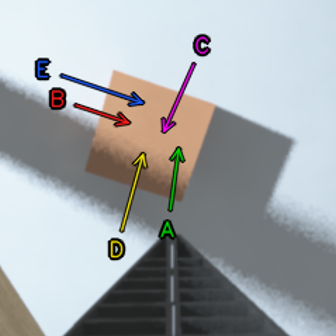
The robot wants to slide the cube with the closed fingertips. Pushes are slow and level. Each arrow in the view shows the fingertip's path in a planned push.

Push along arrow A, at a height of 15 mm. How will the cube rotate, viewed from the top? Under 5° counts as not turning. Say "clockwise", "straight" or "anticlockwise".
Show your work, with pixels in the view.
The push goes from (170, 210) to (178, 148).
In the view, it goes mostly up.
The center of mass is at (150, 133).
The push's line passes right of the center of mass.
Pushing up, right of the center of mass, turns it counterclockwise.
Answer: anticlockwise
